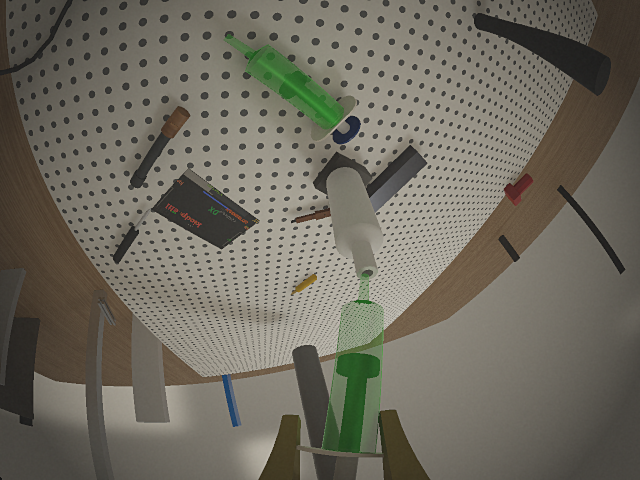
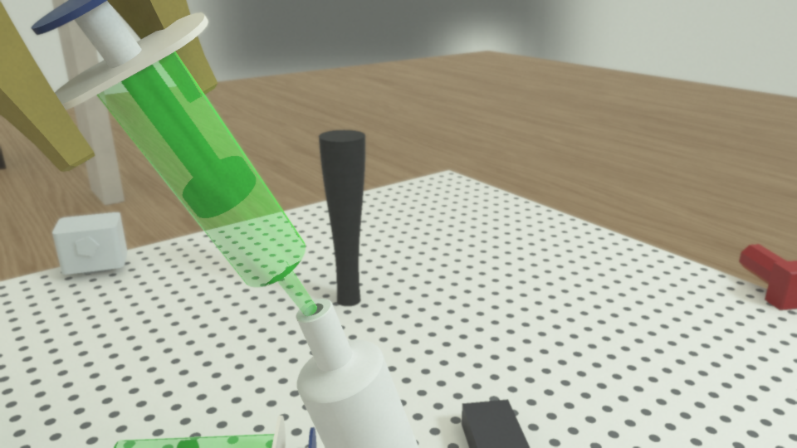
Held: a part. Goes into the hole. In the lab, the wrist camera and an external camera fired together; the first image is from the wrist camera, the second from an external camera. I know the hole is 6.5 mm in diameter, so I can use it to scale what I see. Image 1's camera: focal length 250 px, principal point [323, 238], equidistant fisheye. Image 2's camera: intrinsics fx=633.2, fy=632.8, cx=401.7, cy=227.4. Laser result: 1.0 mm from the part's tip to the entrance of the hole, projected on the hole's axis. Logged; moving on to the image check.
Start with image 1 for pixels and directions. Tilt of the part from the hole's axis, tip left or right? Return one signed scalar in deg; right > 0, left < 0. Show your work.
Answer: Tip at [364, 276]
50 mm back along its center line: [358, 364]
If it were straight, that would be at [383, 362]
The difference has a component of 24.3 px left
At about 2.3 px/mm, that's 24.3 / 2.3 = 10.6 mm
Its tail end leans asin(10.6 / 50) = 12° that way, so its tip points right
=> 12
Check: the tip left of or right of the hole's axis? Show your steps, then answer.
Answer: Tip at [364, 276], hole at [367, 273]
Gap along the axis ≈ 1.0 mm
Pushed straight in, it lands at [364, 274]
Its miss has a component of 3.4 px left
Scale that way ≈ 1.82 px/mm
Offset = 3.4 / 1.82 = 1.9 mm
=> Left
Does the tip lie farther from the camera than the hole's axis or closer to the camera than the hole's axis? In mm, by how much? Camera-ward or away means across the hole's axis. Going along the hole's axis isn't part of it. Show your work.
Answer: Image 1: tip at [364, 276], hole at [367, 273]
Image 2: tip at [310, 310], hole at [313, 309]
Let g be the gap along the axis, d the offset away from image 1's camera, and s the offset to the right in image 1
s ≈ -1.8 mm
In image 1 it looks 1.0 mm out along the axis: 0.78 g + 0.62 d + 0.01 s = 1.0
In image 2 it looks 0.1 mm out along the axis: 0.87 g - 0.36 d + 0.35 s = 0.1
Solving: g = 1.0 mm, d = 0.4 mm
=> Farther, 0.4 mm
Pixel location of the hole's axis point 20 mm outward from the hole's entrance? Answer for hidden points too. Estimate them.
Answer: [374, 303]
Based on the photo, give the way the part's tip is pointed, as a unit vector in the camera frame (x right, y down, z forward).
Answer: [0.15, -0.68, 0.72]
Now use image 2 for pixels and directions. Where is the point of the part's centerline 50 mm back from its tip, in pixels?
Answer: [222, 189]
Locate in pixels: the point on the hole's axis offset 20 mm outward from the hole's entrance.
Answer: [291, 256]
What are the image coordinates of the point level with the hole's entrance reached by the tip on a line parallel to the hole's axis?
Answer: [311, 313]
